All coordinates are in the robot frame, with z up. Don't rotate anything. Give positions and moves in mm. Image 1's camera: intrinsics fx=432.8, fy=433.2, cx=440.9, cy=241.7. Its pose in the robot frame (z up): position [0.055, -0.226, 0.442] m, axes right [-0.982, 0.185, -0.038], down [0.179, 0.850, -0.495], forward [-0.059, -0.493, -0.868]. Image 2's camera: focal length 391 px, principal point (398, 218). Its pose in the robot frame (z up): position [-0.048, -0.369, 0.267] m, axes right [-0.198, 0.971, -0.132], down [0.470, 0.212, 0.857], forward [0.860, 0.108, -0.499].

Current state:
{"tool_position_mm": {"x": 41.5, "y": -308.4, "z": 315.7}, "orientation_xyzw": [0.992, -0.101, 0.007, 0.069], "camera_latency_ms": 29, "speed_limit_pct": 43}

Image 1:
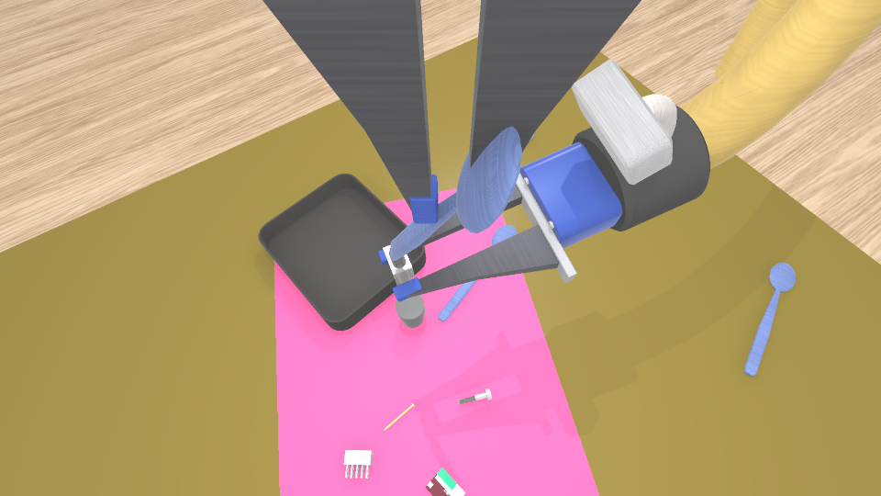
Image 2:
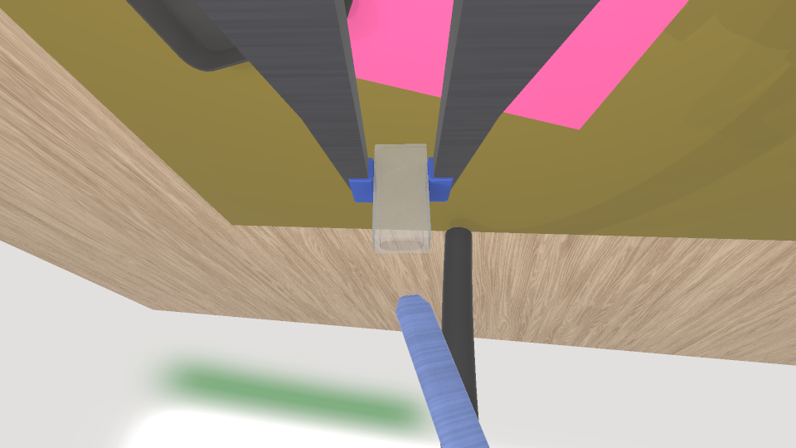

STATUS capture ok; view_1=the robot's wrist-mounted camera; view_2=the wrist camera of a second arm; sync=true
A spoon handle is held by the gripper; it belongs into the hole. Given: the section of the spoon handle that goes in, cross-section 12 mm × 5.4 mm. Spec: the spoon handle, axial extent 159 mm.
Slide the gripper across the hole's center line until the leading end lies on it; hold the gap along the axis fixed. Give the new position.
{"x": 40.9, "y": -310.7, "z": 316.0}
